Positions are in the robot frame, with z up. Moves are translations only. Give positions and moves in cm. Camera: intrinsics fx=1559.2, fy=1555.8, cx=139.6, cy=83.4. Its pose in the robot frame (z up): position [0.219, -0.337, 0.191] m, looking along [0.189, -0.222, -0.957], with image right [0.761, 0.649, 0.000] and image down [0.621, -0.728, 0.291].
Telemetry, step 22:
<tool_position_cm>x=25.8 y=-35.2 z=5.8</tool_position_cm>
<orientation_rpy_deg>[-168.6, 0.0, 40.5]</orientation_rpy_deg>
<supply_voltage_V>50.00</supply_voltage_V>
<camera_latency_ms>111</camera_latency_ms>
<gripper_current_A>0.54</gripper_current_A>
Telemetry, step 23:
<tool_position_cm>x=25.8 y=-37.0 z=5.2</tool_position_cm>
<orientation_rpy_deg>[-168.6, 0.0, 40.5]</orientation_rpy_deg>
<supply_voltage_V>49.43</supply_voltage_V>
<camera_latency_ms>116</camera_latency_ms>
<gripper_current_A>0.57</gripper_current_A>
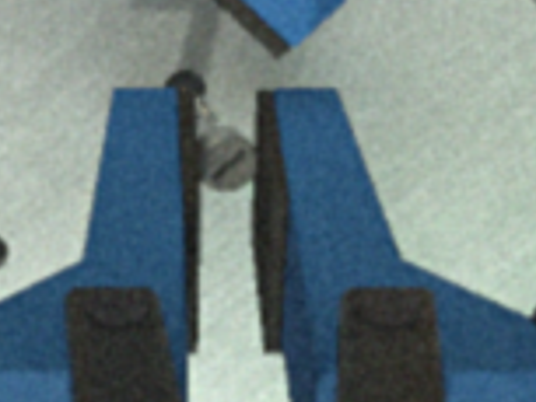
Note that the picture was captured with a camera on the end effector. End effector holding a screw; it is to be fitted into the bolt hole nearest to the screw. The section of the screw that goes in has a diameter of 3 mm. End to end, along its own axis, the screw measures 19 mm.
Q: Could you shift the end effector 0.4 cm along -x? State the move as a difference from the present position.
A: x=-0.4 y=0.0 z=0.0
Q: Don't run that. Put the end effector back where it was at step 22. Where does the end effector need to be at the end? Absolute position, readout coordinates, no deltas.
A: x=25.8 y=-35.2 z=5.8
